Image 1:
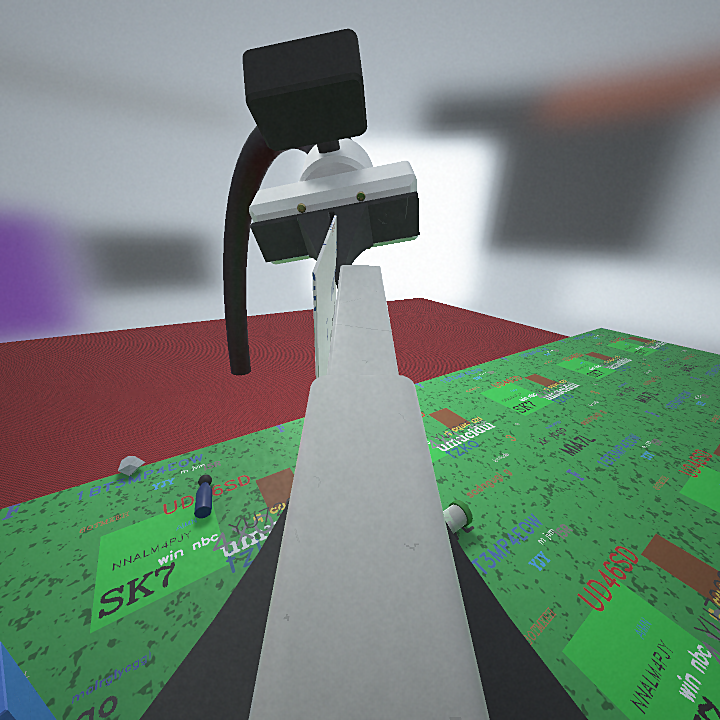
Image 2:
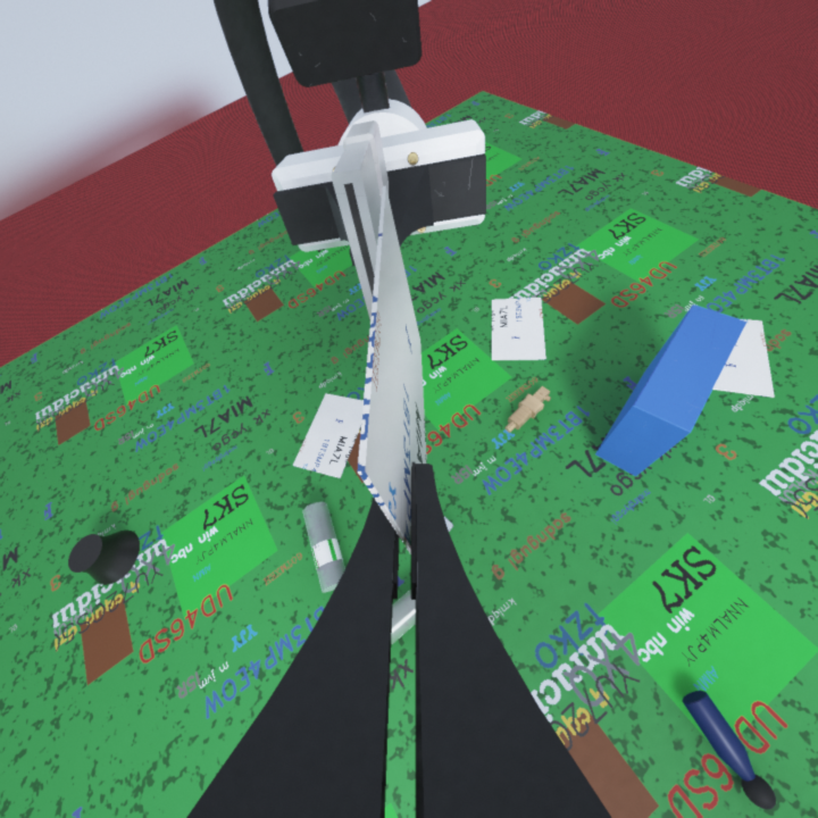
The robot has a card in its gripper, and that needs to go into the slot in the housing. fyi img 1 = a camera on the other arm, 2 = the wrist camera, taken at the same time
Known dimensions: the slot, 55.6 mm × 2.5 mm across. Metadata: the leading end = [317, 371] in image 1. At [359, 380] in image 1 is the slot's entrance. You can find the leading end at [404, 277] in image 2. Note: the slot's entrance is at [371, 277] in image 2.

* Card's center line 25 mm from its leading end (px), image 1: [324, 329]
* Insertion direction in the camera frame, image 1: [0.00, 0.59, -0.80]
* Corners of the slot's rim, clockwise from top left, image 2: [343, 184], [352, 182], [390, 343], [384, 343]
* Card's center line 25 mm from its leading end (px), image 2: [405, 325]
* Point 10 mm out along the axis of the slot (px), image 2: [368, 292]
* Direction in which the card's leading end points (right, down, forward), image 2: [-0.01, -0.78, 0.63]
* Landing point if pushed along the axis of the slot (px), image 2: [405, 271]
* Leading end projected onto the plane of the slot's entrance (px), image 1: [315, 380]
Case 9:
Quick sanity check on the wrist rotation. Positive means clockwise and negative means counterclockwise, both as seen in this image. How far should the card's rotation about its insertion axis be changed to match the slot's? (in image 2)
2.5°
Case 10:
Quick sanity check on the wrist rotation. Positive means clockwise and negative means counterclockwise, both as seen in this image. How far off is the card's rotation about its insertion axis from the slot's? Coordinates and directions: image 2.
-2.5°
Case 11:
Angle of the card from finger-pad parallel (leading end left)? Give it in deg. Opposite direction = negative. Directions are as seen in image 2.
1.5
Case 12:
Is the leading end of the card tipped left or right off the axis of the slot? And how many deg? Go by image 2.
1.2 degrees left
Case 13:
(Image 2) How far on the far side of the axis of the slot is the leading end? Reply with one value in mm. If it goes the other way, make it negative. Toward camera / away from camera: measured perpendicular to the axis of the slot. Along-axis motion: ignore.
-3.3
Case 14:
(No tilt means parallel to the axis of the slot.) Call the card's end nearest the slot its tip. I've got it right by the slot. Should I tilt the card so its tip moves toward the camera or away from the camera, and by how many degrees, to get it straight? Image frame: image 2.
Tip away from the camera, 3.4°
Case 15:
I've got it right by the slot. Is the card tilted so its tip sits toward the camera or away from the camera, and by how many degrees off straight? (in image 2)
Tip toward the camera, 3.4°
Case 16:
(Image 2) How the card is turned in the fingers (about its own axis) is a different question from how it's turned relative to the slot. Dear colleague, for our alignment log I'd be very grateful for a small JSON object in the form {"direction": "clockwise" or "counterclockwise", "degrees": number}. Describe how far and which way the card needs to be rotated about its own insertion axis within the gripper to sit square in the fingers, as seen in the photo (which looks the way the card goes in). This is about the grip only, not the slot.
{"direction": "clockwise", "degrees": 12.6}
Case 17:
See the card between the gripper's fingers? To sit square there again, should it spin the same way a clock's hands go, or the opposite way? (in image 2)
It should spin the same way as a clock's hands, by 12.6°.
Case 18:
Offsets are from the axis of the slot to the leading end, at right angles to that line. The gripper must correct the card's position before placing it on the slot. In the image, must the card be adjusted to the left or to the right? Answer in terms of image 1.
To the right
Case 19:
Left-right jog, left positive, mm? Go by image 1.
-11.5 mm
